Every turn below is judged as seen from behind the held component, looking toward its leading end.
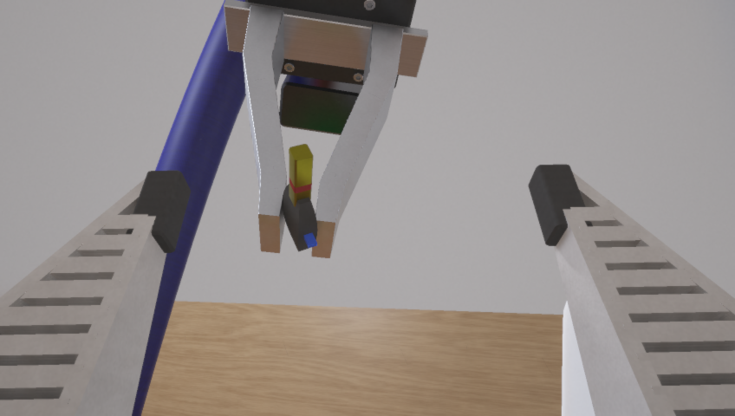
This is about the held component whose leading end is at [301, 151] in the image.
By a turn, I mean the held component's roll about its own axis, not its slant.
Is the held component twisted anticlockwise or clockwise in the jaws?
Clockwise
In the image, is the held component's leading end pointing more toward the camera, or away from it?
Toward
